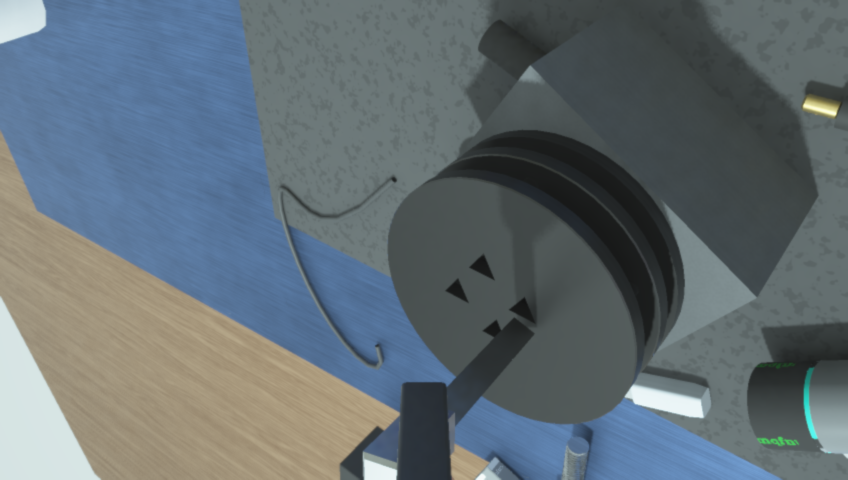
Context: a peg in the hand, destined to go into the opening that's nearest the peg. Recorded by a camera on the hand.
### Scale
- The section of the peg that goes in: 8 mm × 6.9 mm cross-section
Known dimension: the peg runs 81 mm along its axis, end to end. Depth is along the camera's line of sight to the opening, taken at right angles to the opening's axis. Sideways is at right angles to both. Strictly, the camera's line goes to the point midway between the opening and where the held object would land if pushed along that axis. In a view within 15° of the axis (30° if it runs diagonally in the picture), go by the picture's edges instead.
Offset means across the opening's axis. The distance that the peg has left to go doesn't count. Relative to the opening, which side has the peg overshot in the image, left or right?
Right

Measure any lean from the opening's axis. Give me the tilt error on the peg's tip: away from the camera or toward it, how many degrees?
Away from the camera, 19°

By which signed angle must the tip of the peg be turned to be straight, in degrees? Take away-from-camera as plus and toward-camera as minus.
-19°

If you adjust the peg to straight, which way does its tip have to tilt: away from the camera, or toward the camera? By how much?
Toward the camera, 19 degrees

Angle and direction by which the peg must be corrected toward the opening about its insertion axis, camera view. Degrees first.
42° clockwise

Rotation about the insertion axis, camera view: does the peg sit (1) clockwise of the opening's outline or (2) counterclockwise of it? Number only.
2

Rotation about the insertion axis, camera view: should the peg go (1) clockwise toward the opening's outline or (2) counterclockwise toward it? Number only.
1

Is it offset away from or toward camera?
Away
